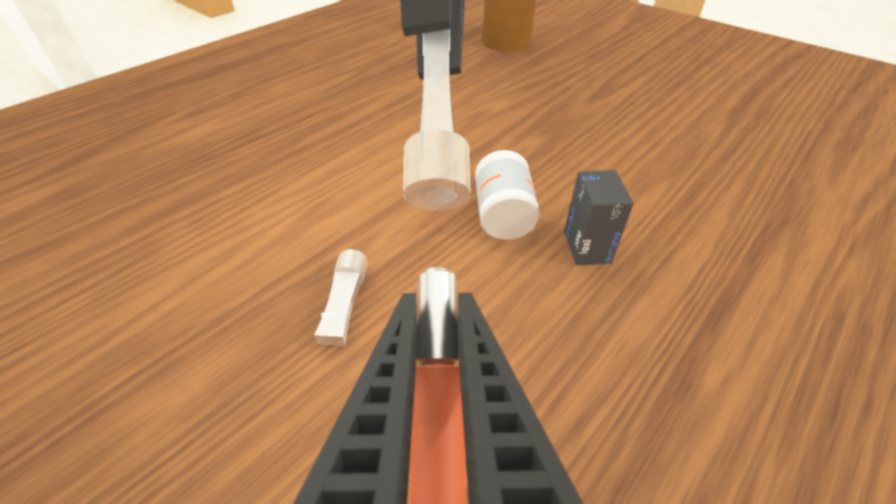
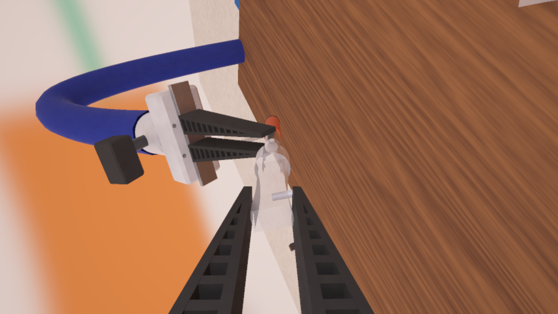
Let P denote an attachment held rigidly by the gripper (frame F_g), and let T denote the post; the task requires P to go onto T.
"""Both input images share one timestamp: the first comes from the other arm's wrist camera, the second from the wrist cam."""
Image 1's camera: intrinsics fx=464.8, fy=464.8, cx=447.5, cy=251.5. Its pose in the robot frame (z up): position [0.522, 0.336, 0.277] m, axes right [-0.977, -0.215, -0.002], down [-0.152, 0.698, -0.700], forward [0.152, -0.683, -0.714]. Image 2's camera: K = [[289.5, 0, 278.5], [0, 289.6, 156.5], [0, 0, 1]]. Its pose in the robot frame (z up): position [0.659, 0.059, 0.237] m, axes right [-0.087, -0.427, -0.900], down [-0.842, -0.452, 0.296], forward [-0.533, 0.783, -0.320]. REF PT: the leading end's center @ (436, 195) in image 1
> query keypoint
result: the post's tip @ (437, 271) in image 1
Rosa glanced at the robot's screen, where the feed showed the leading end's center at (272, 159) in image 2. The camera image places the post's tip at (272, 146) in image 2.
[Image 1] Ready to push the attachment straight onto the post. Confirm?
Yes. It's lined up and straight, so guide it straight on.
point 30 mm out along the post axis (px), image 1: (436, 188)
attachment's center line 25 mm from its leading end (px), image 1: (436, 133)
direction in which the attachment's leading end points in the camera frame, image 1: [0.01, 0.93, -0.37]
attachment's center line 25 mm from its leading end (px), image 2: (272, 173)
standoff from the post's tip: 27.3 mm
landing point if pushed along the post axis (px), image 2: (272, 146)
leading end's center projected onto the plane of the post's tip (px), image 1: (437, 271)
